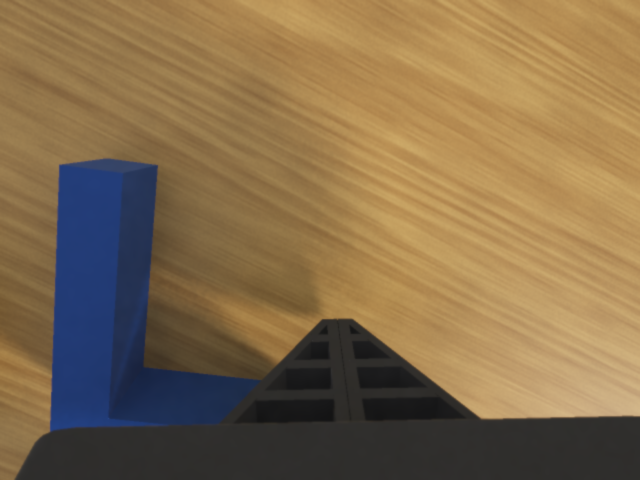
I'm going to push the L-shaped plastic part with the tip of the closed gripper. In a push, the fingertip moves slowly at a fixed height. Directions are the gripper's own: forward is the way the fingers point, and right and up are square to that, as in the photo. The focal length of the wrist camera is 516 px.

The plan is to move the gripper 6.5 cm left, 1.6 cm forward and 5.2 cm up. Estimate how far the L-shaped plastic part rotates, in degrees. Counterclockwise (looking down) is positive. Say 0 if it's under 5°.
22
